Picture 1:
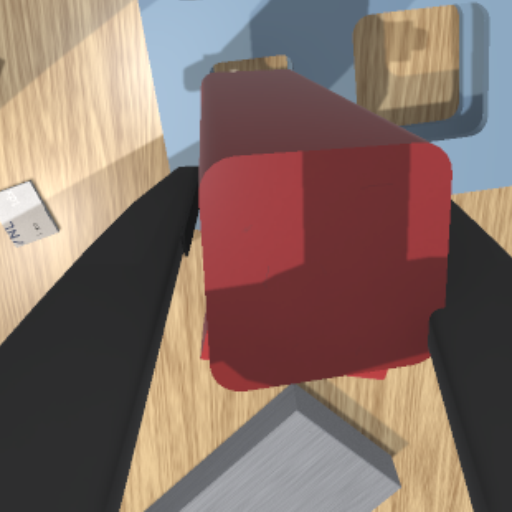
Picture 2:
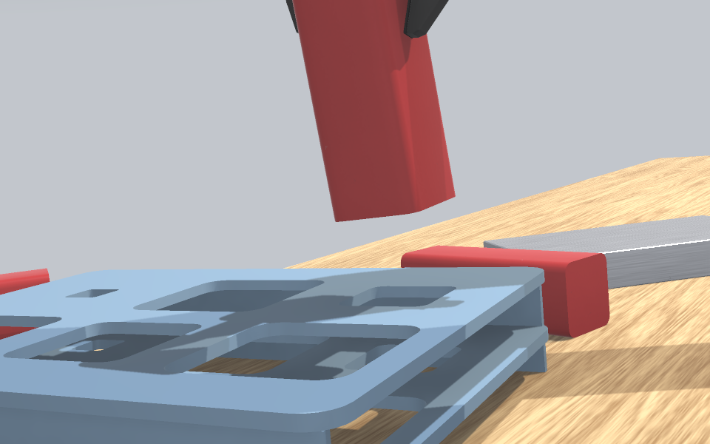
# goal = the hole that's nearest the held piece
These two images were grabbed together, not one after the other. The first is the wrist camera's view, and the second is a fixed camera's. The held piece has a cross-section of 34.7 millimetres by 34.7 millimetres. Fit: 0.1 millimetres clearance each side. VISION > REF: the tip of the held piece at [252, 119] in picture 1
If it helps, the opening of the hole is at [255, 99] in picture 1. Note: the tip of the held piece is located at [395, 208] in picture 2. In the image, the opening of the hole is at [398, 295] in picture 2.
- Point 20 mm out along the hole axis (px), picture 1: [257, 111]

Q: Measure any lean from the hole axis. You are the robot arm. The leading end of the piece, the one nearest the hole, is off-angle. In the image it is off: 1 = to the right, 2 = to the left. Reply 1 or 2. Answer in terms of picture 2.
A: 1

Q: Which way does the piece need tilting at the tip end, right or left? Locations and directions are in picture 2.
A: Left
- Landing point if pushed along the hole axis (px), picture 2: [403, 296]

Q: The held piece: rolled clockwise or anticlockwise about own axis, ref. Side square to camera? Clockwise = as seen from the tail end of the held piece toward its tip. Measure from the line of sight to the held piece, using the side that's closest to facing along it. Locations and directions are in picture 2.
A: Clockwise
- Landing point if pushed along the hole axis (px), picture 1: [250, 99]
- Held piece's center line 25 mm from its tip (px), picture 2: [383, 139]
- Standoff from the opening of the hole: 31.8 mm

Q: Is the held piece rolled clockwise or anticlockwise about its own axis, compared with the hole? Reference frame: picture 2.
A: Clockwise
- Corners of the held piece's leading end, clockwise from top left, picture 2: [329, 222], [378, 204], [460, 194], [415, 213]

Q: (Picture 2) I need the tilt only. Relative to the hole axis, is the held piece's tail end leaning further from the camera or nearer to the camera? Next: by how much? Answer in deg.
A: Nearer, 1 deg
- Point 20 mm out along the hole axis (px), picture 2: [393, 241]

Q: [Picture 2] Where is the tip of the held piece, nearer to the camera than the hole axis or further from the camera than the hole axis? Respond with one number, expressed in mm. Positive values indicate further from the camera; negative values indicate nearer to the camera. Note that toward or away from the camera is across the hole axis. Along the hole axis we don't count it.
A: -1.4

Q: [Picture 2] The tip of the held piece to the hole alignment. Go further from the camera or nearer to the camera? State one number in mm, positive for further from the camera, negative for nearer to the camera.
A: 1.4
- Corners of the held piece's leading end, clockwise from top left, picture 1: [200, 72], [299, 68], [301, 162], [206, 170]
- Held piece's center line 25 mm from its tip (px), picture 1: [261, 136]
